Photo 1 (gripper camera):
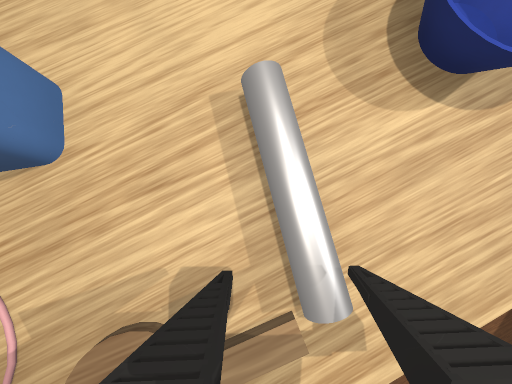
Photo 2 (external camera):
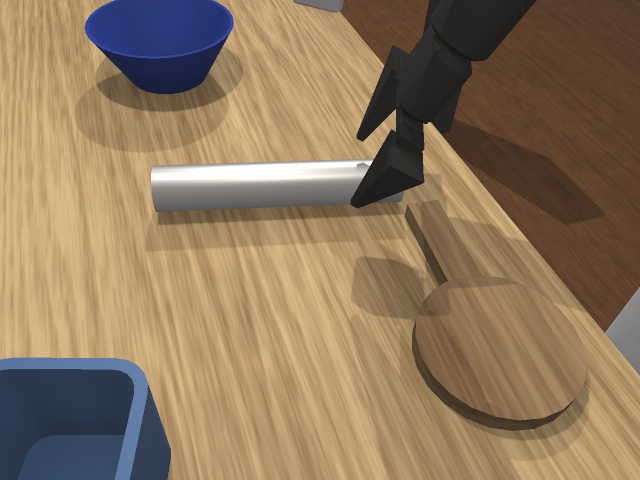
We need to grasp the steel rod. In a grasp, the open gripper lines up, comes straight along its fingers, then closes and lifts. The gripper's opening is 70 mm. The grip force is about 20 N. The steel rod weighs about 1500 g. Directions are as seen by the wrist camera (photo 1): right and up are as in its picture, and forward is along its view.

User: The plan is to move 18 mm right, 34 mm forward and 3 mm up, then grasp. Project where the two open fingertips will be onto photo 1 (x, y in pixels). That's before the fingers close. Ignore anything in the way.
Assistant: (260, 252) and (350, 248)

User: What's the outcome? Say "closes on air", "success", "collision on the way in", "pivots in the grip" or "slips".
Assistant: pivots in the grip

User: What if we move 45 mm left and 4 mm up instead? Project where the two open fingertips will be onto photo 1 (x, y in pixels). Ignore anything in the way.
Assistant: (158, 267) and (273, 263)

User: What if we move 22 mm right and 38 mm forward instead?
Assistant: (265, 255) and (353, 251)
